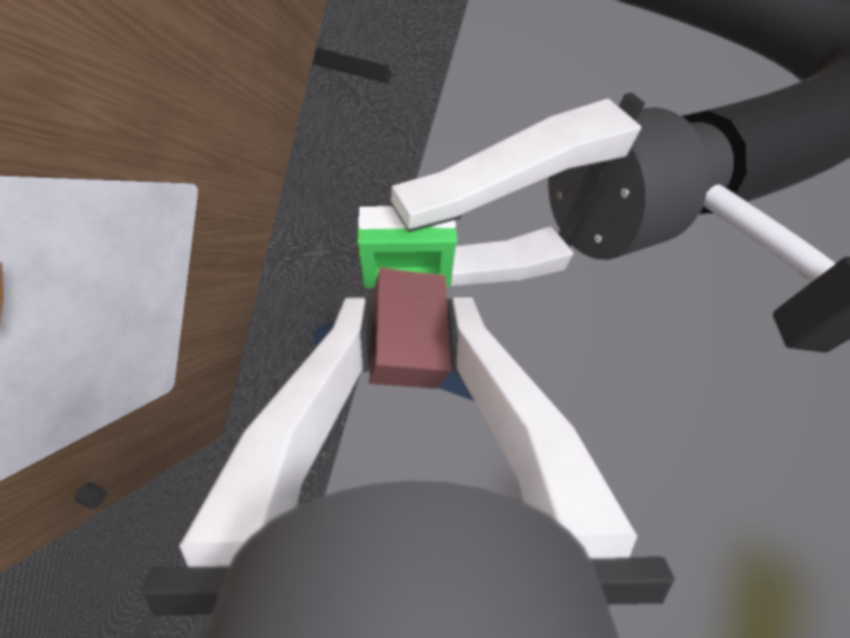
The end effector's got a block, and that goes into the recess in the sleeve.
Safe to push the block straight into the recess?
No. Swing the block's rear end 2° toward the viewer, pivoting on its tip. Roll it 13° anticlockwise, as seen from its rear end. Then slide it straight in.
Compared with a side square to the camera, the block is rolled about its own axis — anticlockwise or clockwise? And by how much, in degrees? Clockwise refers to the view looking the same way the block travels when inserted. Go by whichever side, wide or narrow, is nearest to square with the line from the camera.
13° clockwise
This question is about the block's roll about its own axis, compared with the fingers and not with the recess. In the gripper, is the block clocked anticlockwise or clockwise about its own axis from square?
clockwise
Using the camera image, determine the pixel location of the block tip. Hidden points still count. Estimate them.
(408, 283)
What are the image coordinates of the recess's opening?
(407, 266)
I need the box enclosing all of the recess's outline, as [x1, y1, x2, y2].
[373, 251, 441, 280]
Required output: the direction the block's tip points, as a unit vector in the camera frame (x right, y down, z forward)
[-0.02, -0.86, 0.51]
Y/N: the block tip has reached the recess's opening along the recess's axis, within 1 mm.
no
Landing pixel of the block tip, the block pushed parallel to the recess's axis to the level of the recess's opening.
(407, 266)
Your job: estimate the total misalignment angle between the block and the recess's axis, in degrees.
2
